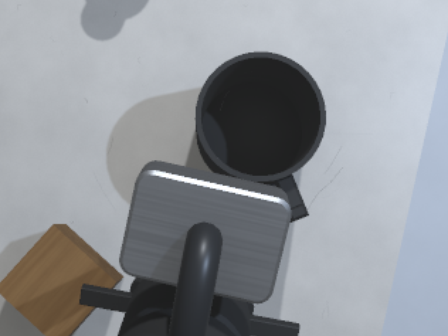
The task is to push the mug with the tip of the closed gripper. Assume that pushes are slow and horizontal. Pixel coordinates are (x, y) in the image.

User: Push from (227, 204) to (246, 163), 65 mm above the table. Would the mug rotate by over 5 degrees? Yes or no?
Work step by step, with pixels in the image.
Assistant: In the image, it goes mostly up.
The center of mass is at (258, 134).
The push's line passes through the center of mass.
Pushing up, through the center of mass, slides it with almost no turn.
Answer: No
